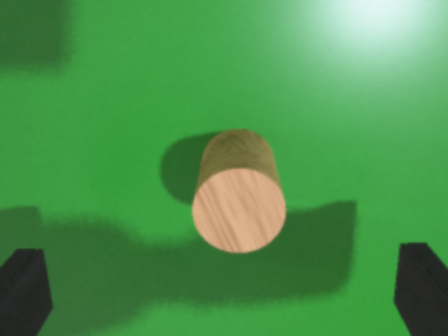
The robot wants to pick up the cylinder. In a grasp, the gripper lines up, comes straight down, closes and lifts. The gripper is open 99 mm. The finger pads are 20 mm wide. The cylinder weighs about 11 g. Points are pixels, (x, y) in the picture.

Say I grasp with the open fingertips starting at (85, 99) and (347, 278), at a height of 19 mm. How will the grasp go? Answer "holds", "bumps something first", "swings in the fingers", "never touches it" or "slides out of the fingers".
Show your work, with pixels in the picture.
Way in: clear.
The fingers overlap it by 18 mm from their tips.
Width at the pads: 24 mm
Once gripped, the pads press on it head-on.
Weight: about 11 g
Center of mass: (238, 184), 5 mm horizontally from the middle of where it's gripped
The pads can hold that.
Answer: holds
